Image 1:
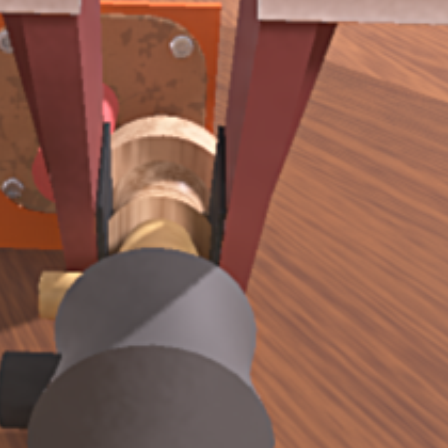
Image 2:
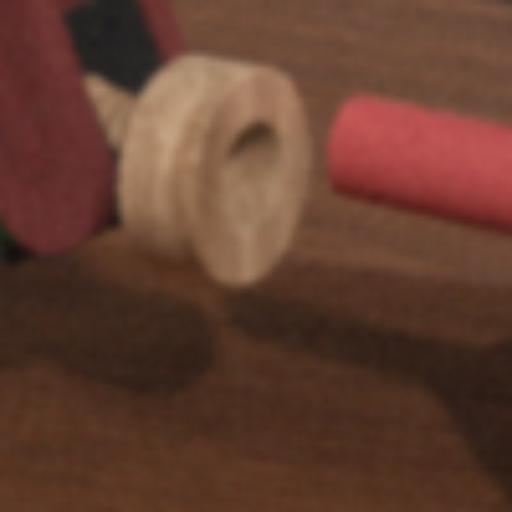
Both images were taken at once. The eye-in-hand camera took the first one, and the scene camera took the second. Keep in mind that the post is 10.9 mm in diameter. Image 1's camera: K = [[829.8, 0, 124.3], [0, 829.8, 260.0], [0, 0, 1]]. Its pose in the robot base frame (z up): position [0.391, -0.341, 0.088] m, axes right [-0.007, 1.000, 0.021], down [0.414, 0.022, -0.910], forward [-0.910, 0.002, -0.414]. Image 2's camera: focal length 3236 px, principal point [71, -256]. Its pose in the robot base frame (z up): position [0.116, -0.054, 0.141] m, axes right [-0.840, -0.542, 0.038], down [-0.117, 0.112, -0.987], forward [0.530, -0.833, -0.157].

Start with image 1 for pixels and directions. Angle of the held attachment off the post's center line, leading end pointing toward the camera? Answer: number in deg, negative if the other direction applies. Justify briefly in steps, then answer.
Leading end at [161, 187]
50 mm back along its center line: [153, 374]
If it were straight, that would be at [151, 355]
The difference has a component of 18.9 px away from the camera
At about 8.68 px/mm, that's 18.9 / 8.68 = 2.2 mm
Its tail end leans asin(2.2 / 50) = 3° that way, so its leading end points toward the camera
Answer: 3
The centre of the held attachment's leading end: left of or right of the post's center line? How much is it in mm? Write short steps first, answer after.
Leading end at [161, 187], post at [66, 173]
Gap along the axis ≈ 3.0 mm
Pushed straight on, it lands at [161, 180]
Its miss has a component of 94.5 px right
Scale that way ≈ 6.37 px/mm
Offset = 94.5 / 6.37 = 14.8 mm
Answer: right, 14.8 mm
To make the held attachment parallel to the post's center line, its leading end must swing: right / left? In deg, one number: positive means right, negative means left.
1
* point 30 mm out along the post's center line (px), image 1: [37, 249]
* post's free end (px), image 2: [353, 146]
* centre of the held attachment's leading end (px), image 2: [253, 177]
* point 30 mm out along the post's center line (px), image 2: [120, 93]
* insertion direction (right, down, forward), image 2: [0.81, 0.12, -0.57]
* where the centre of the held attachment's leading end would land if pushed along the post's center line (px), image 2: [277, 183]
